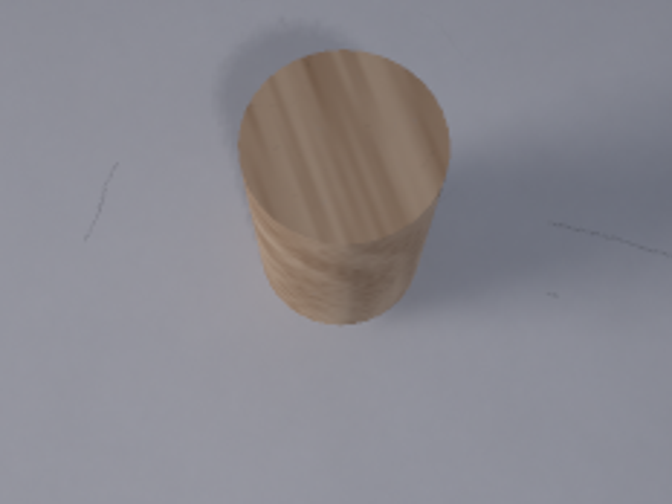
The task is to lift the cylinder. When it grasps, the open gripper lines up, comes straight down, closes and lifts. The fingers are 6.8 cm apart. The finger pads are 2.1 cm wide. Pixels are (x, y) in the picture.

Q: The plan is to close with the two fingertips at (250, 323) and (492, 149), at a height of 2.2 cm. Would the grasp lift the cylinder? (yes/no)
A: yes
